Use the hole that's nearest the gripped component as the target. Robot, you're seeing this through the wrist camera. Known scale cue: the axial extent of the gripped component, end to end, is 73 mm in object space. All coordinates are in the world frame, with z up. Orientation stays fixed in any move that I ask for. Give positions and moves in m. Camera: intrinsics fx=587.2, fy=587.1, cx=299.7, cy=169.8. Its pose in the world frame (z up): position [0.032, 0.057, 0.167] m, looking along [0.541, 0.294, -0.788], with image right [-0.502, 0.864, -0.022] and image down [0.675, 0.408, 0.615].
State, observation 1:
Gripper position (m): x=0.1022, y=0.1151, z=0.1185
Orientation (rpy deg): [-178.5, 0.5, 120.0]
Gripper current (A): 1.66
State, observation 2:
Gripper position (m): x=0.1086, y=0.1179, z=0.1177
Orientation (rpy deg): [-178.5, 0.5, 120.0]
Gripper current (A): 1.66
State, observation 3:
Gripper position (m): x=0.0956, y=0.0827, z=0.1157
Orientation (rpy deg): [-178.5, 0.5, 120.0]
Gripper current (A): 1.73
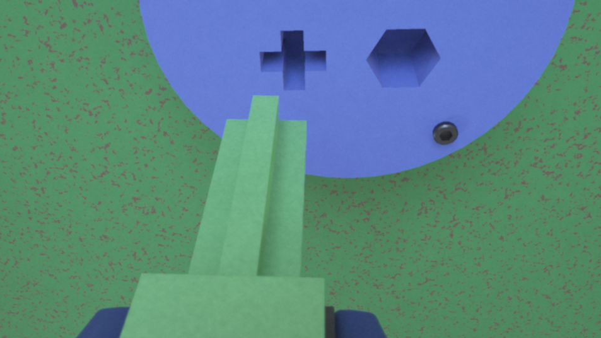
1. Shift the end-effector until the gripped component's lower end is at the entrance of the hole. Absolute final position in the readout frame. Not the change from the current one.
x=0.0954, y=0.0875, z=0.0810
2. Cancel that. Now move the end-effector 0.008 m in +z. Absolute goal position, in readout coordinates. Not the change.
x=0.0956, y=0.0827, z=0.1237
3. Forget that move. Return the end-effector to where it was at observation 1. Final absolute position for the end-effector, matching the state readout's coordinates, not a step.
x=0.1022, y=0.1151, z=0.1185
